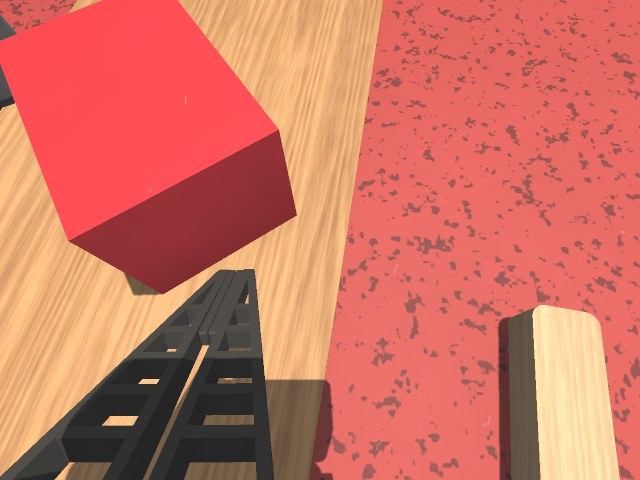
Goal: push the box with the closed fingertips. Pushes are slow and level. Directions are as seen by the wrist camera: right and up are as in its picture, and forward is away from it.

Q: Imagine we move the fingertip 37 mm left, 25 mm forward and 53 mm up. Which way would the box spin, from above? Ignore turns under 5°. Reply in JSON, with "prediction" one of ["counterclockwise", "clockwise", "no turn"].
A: {"prediction": "no turn"}

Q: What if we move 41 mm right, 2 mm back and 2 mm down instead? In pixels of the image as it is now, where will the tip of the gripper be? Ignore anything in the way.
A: (361, 280)

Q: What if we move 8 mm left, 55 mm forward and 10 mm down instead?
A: (247, 284)

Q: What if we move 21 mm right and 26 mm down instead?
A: (299, 354)
